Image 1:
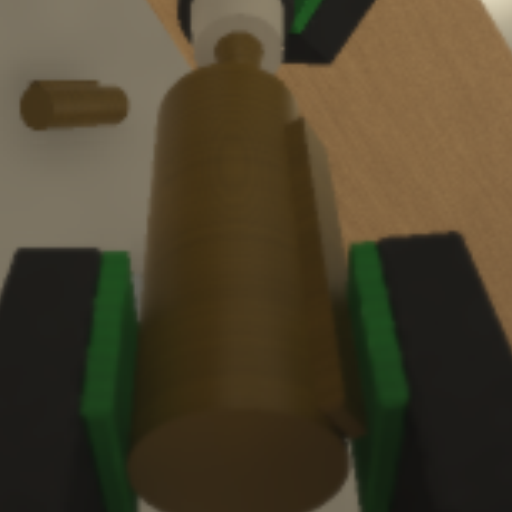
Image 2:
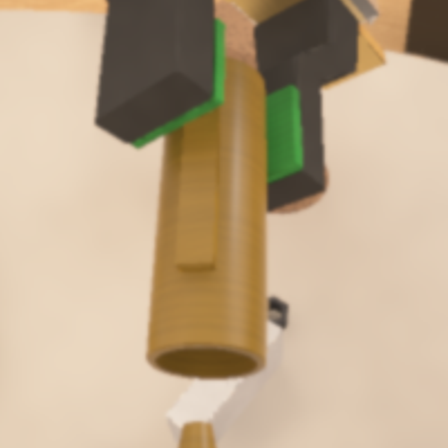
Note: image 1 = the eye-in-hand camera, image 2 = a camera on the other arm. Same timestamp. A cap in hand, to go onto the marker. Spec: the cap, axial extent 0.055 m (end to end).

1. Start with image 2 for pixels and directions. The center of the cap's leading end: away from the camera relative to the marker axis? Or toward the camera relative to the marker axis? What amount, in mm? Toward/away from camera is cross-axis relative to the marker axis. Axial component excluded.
1 mm away
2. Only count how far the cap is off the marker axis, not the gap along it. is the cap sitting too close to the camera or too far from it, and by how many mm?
too far from the camera, 1 mm
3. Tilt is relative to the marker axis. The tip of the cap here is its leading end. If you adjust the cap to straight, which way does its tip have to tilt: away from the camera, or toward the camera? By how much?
Toward the camera, 1.6 degrees
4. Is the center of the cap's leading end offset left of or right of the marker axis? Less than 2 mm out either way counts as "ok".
ok
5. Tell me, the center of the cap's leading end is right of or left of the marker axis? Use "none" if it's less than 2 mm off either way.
none
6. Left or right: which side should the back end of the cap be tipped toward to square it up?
Left
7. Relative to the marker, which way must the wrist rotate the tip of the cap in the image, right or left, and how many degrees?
Right, 2.3 degrees
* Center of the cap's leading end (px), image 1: (228, 122)
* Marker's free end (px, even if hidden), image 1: (240, 81)
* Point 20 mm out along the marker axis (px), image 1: (246, 172)
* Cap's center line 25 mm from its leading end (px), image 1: (232, 248)
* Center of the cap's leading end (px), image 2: (206, 364)
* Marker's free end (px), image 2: (197, 424)
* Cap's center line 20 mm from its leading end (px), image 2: (210, 248)
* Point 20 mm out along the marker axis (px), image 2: (197, 300)
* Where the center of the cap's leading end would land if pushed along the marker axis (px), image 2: (206, 426)
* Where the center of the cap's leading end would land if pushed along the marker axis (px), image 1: (227, 81)
